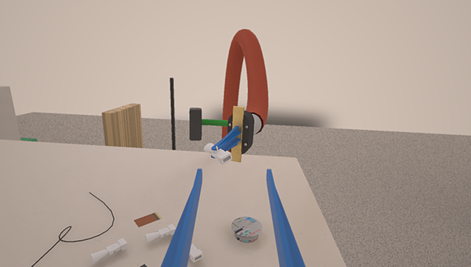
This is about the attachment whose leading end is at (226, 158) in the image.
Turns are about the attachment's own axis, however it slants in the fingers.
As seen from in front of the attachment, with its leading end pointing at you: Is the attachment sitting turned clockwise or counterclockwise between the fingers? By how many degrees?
counterclockwise, 19°
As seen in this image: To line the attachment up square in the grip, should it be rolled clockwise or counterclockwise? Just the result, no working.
clockwise
